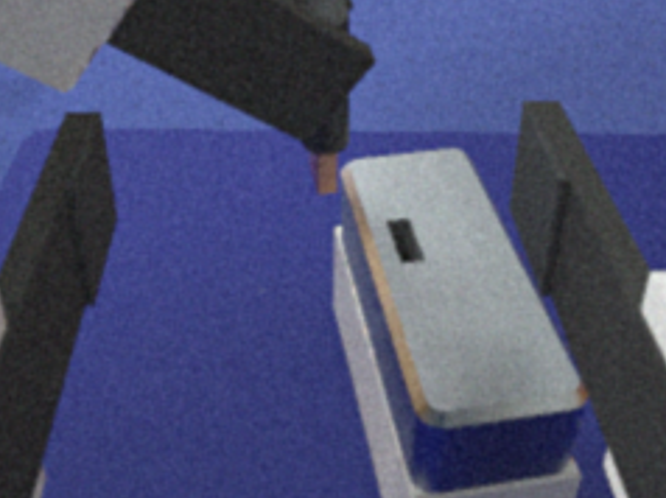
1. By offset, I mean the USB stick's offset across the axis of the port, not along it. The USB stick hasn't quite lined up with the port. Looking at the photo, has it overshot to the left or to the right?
It has overshot to the left.

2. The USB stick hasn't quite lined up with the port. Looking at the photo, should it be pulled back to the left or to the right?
It should be pulled back to the right.

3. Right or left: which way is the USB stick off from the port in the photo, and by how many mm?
Left, 18.0 mm

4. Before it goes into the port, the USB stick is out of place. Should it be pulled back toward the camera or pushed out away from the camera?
Pulled back

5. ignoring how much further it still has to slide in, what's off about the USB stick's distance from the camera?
it's too far
